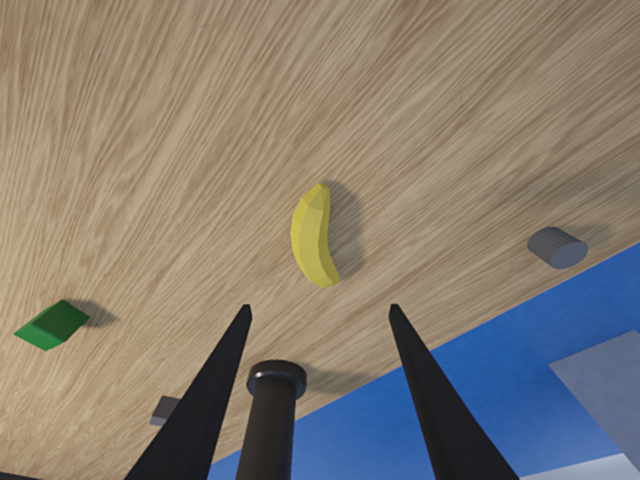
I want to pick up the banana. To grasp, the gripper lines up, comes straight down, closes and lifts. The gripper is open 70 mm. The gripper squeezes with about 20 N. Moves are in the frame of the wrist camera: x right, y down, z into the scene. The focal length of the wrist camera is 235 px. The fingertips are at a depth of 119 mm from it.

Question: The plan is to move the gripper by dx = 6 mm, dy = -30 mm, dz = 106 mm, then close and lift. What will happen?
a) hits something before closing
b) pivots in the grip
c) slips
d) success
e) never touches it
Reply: d

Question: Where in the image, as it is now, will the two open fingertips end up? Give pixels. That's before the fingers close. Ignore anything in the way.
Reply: (290, 245) and (363, 245)

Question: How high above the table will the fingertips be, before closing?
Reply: 11 mm

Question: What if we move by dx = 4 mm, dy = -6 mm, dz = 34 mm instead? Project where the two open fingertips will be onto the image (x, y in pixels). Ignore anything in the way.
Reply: (272, 285) and (380, 284)

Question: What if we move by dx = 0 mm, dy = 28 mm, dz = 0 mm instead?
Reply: (251, 365) and (389, 364)

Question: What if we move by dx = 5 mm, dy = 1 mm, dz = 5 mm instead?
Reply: (263, 308) and (396, 308)

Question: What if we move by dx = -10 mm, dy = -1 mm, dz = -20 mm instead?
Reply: (214, 321) and (380, 321)

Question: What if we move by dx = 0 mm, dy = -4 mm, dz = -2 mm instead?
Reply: (250, 304) and (390, 303)

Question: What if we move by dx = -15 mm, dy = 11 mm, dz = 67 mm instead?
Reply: (257, 298) and (346, 297)

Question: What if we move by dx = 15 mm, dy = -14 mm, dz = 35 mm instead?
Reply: (289, 273) and (396, 272)
